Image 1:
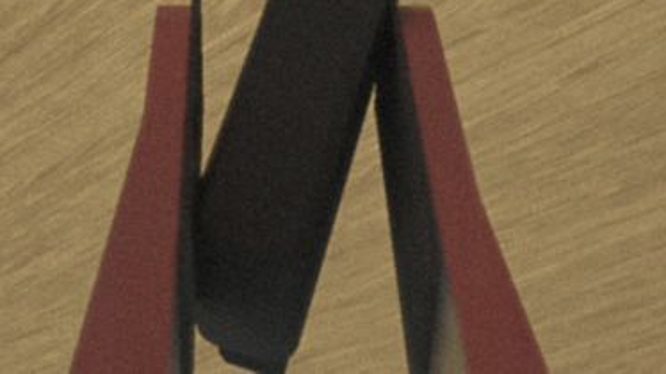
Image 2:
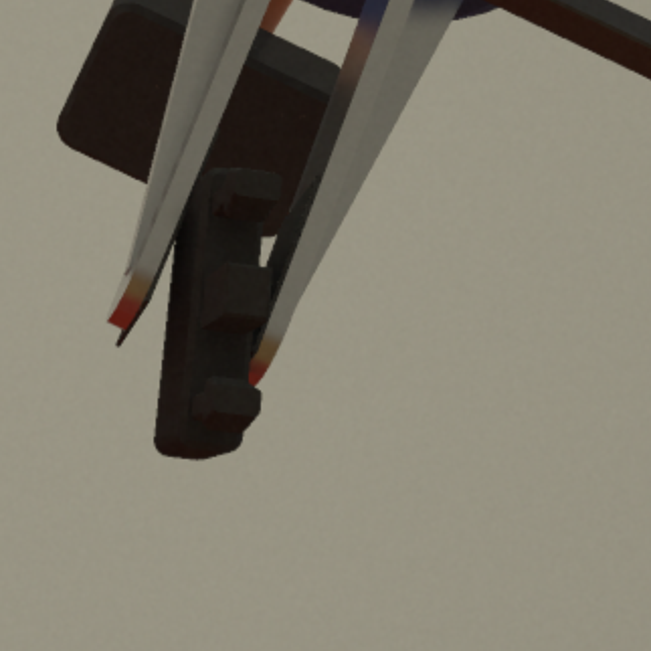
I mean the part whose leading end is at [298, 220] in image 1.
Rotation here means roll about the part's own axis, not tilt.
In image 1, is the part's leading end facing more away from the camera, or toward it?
away
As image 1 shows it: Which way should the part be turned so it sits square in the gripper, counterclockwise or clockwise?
counterclockwise
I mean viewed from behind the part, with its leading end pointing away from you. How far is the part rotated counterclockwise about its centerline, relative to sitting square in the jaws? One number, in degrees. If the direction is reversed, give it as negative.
-18.0
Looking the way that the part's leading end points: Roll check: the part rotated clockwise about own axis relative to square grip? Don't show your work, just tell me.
yes
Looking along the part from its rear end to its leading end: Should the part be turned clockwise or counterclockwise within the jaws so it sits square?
counterclockwise
